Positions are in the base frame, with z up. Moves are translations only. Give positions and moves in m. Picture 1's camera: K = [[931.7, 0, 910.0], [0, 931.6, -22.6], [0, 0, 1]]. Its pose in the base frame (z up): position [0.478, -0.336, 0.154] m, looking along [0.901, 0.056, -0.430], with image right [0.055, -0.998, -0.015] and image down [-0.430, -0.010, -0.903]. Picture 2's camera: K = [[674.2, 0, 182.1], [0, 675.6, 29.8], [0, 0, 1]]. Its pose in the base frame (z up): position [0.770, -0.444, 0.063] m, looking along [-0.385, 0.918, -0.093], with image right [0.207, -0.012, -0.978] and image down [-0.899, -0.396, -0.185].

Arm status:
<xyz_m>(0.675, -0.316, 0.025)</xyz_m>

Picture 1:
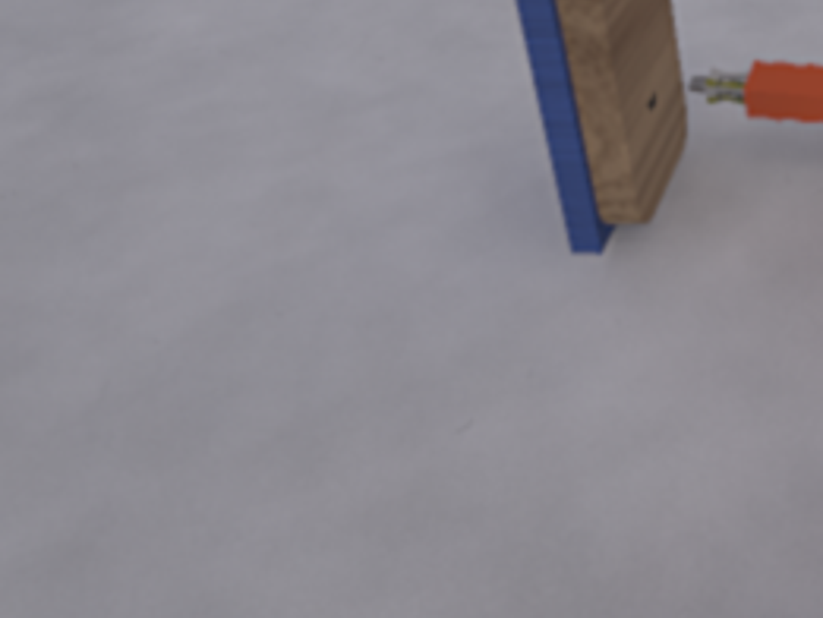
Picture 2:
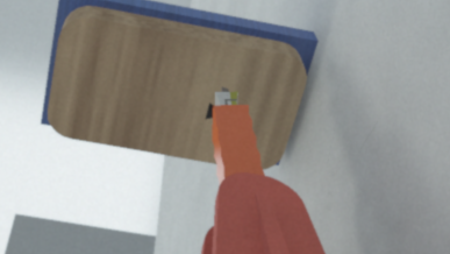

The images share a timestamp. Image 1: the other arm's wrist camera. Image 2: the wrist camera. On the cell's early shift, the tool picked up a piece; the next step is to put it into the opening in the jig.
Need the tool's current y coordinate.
-0.316

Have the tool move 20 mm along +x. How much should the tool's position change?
(0.020, 0.000, 0.000)

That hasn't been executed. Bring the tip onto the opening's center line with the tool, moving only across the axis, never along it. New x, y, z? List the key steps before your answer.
Now at (0.675, -0.316, 0.025)
Move by (-0.011, 0.000, 0.001)
x: 0.675 - 0.011 = 0.664
y: -0.316 + 0.000 = -0.316
z: 0.025 + 0.001 = 0.026
=> (0.664, -0.316, 0.026)
